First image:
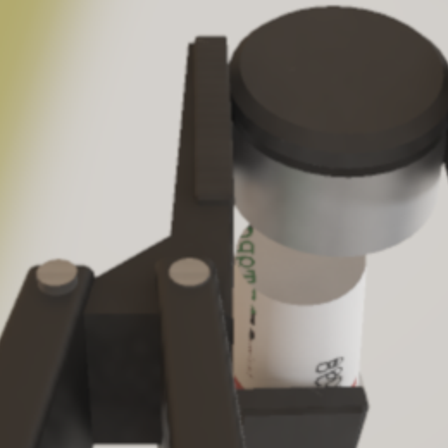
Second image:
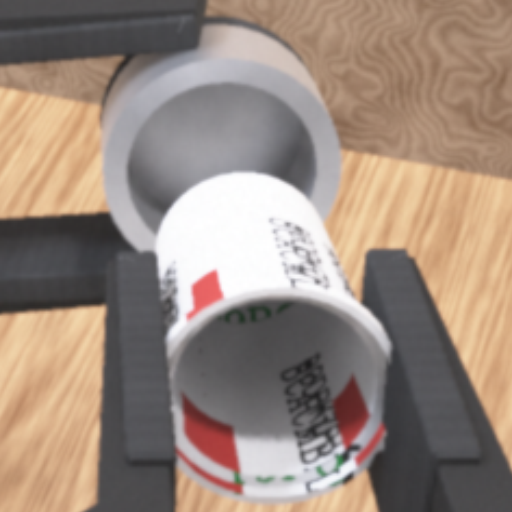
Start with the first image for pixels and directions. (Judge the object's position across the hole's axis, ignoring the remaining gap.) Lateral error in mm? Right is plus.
-4.2 mm
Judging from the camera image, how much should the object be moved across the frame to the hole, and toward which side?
4.2 mm toward the right
